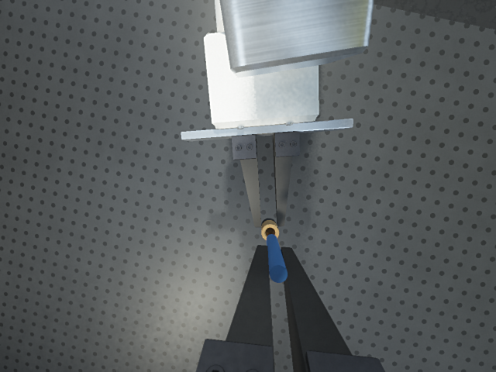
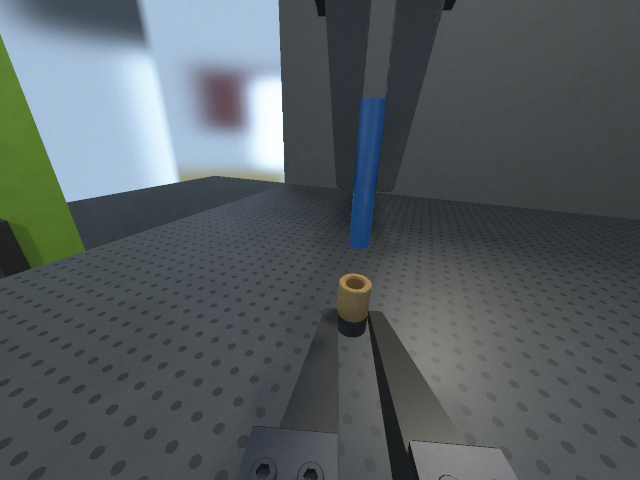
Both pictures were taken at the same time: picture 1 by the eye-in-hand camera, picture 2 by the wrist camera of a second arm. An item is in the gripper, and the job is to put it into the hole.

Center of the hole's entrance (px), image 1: x=270, y=232
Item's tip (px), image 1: x=271, y=239
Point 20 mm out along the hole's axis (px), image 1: x=271, y=240
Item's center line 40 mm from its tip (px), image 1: x=276, y=266
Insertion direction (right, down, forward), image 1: [0.07, -0.02, 1.00]
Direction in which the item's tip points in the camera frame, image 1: [0.07, -0.02, 1.00]
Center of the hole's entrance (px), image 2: x=355, y=282
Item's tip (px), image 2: x=359, y=244
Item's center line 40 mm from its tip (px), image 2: x=370, y=126
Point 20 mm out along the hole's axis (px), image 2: x=359, y=238
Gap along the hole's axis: 17.5 mm
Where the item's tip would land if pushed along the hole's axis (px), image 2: x=355, y=282
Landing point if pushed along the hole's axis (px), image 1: x=270, y=232
